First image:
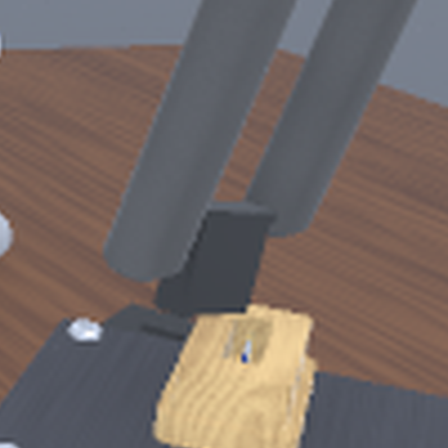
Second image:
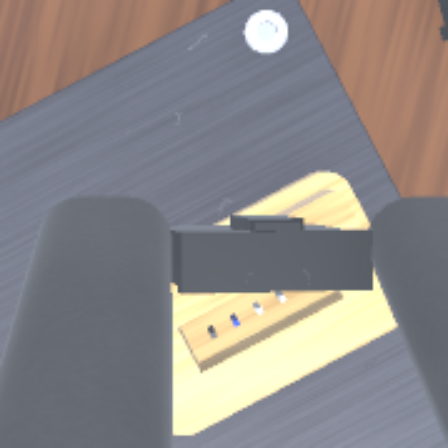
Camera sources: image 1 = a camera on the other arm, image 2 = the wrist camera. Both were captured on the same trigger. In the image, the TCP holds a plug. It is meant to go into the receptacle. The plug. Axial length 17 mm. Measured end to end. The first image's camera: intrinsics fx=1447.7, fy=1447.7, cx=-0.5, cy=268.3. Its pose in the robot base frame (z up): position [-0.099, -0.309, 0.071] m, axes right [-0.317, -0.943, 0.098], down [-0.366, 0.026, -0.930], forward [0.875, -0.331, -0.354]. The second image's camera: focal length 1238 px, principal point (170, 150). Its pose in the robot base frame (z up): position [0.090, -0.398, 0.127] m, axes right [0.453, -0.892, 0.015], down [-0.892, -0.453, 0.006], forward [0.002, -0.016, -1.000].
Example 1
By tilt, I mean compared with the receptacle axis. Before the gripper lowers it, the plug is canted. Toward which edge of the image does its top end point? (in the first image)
Right

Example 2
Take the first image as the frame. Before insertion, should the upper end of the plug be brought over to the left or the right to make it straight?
left

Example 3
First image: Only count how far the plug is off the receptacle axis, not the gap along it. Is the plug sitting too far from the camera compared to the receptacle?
Yes

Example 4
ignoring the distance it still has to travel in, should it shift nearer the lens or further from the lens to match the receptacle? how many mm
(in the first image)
nearer the lens, 1.5 mm

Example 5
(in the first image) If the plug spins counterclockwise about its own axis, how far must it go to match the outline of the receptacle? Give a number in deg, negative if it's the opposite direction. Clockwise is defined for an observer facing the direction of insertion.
27.7

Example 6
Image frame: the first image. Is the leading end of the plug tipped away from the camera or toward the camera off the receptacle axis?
Toward

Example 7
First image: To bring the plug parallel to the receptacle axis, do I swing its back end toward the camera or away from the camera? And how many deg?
Toward, 9.2°
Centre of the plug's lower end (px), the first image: (200, 310)
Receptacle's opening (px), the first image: (248, 338)
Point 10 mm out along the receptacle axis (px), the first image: (259, 278)
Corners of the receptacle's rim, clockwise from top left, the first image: (237, 314), (274, 321), (260, 365), (220, 357)
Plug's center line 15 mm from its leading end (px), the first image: (224, 216)
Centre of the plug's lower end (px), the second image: (236, 249)
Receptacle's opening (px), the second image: (260, 312)
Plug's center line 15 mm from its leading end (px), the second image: (273, 260)
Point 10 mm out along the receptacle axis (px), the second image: (269, 325)
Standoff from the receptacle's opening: 2.7 mm
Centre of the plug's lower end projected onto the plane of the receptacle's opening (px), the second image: (235, 247)
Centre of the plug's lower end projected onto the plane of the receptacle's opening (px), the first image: (198, 326)
